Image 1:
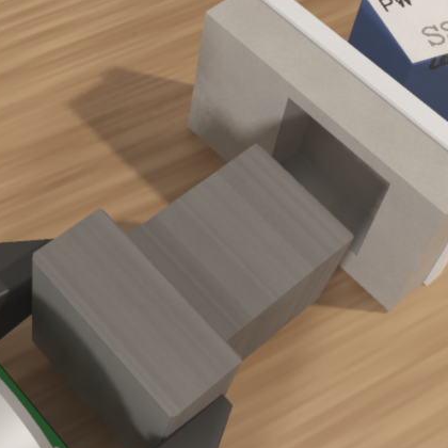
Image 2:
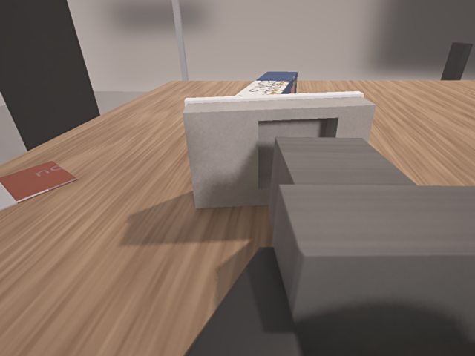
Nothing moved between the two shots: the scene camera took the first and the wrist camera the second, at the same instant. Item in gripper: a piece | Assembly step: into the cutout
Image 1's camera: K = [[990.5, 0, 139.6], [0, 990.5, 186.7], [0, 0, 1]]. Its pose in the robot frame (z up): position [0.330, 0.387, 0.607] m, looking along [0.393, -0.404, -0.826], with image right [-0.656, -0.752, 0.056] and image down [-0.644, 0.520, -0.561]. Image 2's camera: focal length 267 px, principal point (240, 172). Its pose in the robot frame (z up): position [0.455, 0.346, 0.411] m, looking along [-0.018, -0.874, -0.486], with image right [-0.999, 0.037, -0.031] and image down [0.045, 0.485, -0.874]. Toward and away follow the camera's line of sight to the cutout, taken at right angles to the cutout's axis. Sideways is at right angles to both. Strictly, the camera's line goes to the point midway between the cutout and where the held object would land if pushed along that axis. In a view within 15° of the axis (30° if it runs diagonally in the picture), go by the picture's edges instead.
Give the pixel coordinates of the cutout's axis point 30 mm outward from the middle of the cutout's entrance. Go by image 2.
(309, 182)
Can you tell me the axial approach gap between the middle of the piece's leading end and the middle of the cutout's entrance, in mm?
19.1
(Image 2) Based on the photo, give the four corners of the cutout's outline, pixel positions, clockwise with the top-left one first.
(258, 120), (338, 117), (328, 185), (258, 189)
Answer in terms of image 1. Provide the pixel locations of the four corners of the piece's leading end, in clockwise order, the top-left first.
(260, 146), (352, 234), (319, 291), (237, 209)
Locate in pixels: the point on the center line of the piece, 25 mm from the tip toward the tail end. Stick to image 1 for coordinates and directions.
(235, 264)
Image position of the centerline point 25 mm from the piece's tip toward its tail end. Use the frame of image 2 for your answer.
(327, 203)
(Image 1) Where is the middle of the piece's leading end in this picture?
(291, 221)
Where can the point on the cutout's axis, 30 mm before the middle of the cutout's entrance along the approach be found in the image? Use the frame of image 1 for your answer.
(259, 227)
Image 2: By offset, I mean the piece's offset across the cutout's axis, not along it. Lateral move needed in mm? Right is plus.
-2.6 mm
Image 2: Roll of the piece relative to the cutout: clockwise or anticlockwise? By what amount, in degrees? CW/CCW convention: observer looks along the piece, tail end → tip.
3° clockwise
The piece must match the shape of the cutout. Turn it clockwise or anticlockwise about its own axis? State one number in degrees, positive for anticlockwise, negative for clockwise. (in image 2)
3
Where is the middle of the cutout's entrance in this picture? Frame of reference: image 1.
(323, 178)
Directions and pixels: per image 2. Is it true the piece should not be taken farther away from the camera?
Yes
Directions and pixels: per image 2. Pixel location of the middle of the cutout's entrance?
(295, 155)
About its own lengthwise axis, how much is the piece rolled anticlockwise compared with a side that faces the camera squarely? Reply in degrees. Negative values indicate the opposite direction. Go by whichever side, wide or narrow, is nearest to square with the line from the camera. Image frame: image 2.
-33
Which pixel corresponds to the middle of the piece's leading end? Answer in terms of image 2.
(311, 174)
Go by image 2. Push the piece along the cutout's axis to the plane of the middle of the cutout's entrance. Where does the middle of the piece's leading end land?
(302, 158)
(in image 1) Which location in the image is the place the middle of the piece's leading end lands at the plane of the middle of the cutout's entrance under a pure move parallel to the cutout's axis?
(331, 190)
